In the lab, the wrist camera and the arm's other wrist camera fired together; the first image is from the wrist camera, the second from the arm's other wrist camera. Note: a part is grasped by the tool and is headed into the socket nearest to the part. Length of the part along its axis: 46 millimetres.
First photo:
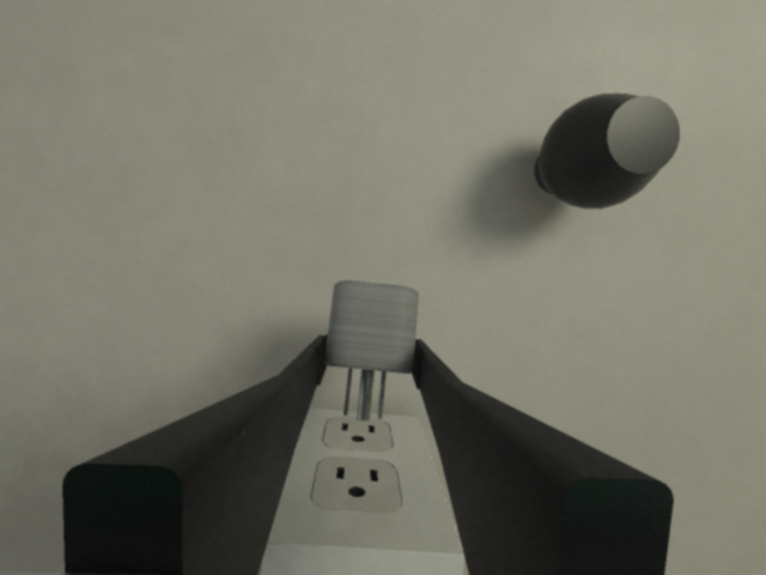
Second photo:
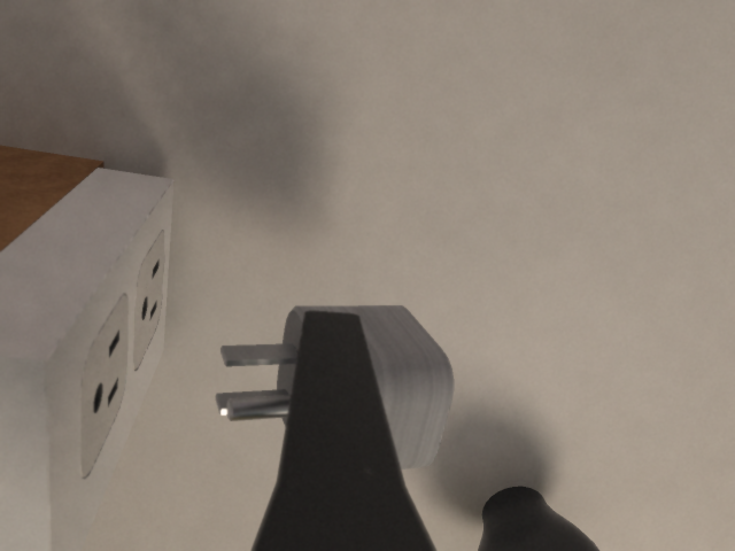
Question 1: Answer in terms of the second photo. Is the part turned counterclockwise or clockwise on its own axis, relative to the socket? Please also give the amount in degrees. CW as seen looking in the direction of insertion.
clockwise, 1.2 degrees
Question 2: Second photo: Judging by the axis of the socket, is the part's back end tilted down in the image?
no
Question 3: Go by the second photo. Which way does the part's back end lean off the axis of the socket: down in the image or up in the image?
up
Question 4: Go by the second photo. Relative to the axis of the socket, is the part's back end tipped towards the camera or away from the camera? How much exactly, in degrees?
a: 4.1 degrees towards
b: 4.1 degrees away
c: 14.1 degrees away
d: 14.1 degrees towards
c
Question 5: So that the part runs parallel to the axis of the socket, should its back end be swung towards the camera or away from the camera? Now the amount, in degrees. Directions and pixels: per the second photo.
towards, 14.1 degrees
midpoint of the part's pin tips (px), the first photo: (362, 418)
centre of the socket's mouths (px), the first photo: (357, 482)
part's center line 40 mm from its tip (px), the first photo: (374, 308)
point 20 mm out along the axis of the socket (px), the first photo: (362, 429)
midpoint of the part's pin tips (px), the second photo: (223, 393)
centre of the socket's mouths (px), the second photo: (106, 381)
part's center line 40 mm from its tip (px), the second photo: (390, 383)
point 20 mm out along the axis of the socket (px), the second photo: (202, 392)
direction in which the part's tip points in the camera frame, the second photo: [-0.92, -0.01, -0.40]
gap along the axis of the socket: 25 mm
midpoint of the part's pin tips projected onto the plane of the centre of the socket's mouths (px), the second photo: (106, 380)
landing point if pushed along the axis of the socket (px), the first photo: (355, 482)
